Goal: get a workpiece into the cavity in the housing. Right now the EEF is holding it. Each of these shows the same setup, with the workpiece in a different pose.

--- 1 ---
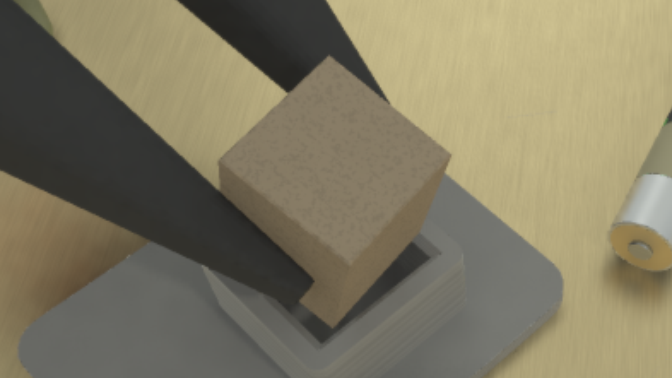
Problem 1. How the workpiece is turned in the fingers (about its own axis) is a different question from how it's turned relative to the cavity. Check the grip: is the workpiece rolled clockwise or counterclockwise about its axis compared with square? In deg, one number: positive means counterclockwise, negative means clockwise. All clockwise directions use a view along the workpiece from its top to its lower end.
0
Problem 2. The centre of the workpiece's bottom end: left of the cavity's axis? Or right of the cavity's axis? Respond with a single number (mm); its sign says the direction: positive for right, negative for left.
-0.4
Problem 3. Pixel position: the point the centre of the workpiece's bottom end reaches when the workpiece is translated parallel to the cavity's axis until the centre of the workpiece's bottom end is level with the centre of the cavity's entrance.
(328, 251)

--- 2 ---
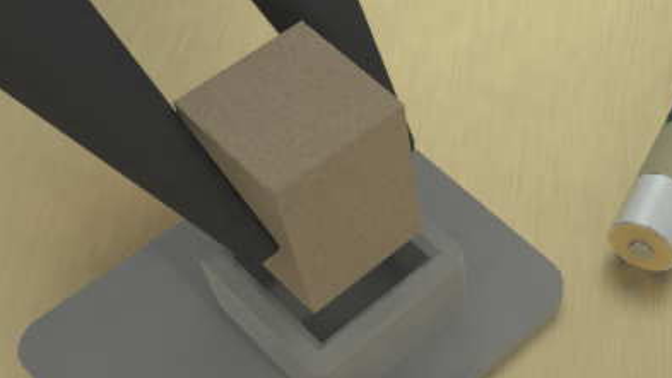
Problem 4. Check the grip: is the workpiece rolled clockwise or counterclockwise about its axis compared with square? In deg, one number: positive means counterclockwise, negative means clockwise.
0
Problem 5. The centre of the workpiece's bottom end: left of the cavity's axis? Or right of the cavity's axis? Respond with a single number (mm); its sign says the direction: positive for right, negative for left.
+0.1
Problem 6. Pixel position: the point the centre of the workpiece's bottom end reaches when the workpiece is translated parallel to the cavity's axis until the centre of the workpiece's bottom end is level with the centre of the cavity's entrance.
(330, 251)

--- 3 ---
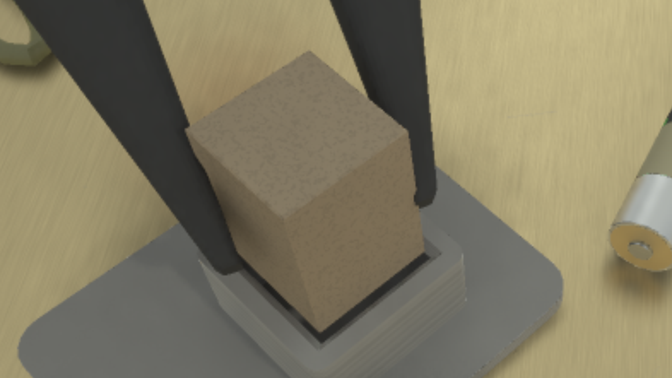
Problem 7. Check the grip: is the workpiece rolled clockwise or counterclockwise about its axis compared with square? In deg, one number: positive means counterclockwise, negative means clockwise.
+21
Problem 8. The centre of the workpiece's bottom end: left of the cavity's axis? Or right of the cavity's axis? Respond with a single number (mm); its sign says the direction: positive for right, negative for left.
0.0
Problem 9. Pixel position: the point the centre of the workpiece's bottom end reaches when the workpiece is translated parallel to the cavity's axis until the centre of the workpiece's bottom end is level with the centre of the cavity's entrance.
(330, 252)

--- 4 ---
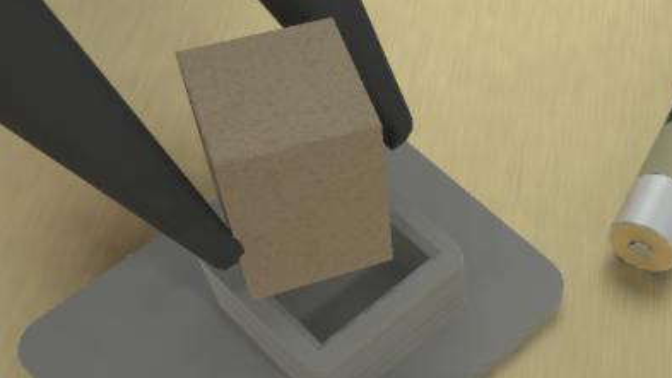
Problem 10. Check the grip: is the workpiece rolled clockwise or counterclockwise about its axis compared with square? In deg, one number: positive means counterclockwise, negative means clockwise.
-22
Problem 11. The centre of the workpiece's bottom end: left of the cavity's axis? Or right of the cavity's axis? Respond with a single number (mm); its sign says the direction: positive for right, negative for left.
-4.0
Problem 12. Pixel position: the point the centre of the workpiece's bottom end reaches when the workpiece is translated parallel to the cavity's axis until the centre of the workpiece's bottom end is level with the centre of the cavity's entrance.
(312, 256)

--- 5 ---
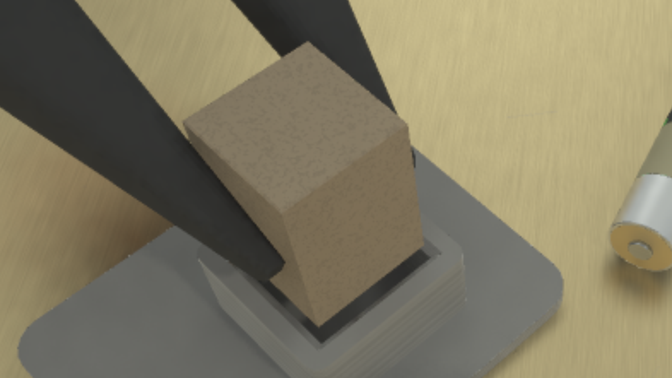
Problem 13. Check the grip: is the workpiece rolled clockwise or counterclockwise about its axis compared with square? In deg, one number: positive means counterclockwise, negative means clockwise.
0
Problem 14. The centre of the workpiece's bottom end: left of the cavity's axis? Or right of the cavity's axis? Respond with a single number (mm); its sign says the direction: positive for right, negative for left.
0.0
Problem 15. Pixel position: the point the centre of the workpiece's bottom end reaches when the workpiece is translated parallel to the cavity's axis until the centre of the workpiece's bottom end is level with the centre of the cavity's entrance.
(330, 252)

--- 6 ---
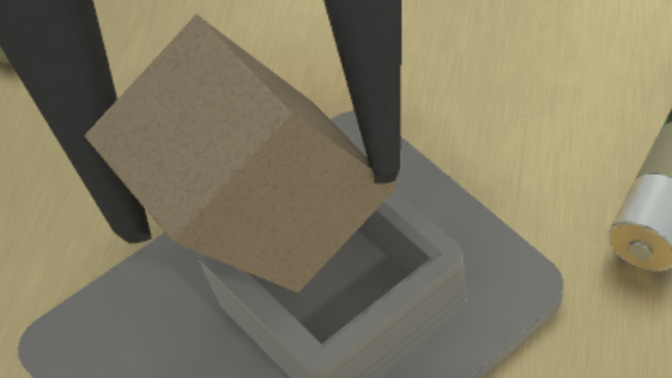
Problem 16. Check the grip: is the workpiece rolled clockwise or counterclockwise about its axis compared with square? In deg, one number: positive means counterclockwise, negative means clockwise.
+25
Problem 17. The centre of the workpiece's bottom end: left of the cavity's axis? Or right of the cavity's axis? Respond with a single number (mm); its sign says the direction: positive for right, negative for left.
-1.7
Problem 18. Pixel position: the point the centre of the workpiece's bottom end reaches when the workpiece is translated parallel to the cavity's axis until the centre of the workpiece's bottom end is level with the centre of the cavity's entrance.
(319, 242)

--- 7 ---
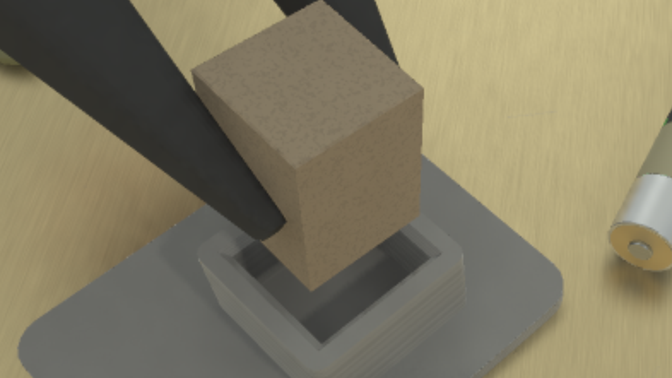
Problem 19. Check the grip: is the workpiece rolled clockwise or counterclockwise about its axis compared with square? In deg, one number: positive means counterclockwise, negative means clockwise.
0
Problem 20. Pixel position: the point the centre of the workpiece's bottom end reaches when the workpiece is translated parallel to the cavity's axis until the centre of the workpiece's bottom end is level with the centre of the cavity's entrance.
(329, 237)

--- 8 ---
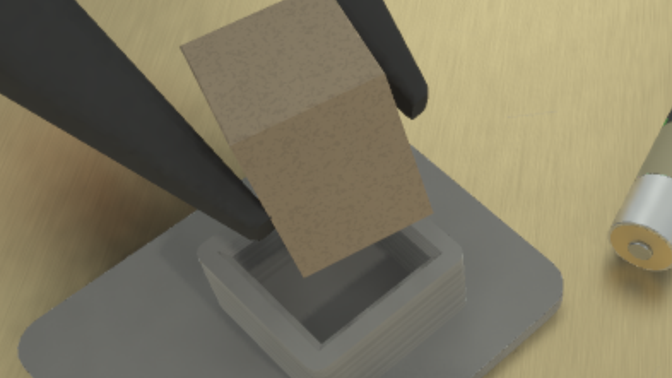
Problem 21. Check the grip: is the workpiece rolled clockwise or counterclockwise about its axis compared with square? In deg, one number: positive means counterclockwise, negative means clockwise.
-17
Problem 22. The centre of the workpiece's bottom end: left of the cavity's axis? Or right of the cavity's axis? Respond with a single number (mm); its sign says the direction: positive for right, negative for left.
+5.4
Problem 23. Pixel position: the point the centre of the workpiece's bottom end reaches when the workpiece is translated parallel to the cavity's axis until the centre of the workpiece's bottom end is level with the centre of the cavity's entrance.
(351, 235)
